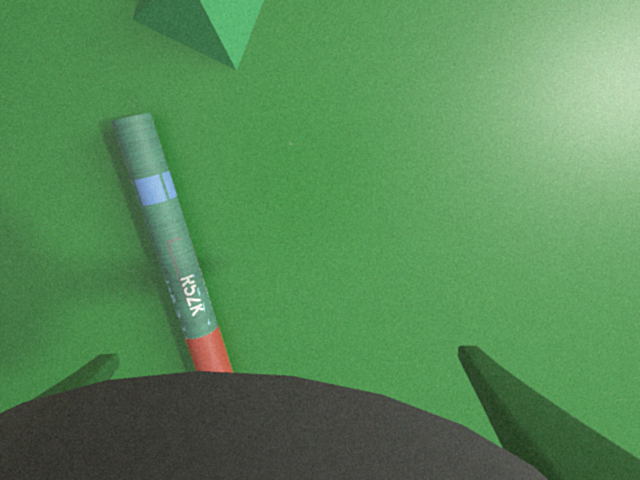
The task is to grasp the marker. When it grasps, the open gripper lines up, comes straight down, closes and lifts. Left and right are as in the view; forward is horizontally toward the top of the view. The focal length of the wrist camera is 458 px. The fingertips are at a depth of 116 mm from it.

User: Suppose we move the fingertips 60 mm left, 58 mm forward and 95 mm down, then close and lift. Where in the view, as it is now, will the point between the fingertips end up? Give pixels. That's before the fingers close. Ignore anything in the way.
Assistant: (156, 111)

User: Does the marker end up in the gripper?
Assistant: No.
